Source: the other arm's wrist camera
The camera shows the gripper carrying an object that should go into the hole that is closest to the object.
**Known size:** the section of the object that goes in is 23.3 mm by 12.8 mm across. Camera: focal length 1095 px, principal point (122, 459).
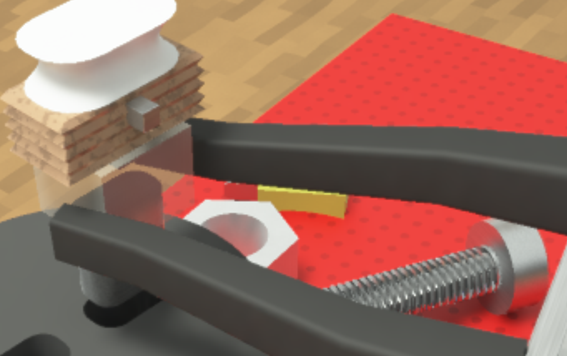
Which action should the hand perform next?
It's lined up and straight, so guide it straight in.
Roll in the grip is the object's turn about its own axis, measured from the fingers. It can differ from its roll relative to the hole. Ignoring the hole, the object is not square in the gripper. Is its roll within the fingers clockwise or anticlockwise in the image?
Clockwise
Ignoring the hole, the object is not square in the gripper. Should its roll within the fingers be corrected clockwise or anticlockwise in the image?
Anticlockwise
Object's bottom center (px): (125, 280)
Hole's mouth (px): (128, 297)
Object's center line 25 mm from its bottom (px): (116, 198)
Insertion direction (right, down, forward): [0.09, 0.66, 0.75]
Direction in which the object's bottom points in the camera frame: [0.09, 0.66, 0.75]
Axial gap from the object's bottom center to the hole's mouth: 5.2 mm
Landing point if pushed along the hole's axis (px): (127, 296)
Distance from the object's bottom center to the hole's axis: 0.6 mm
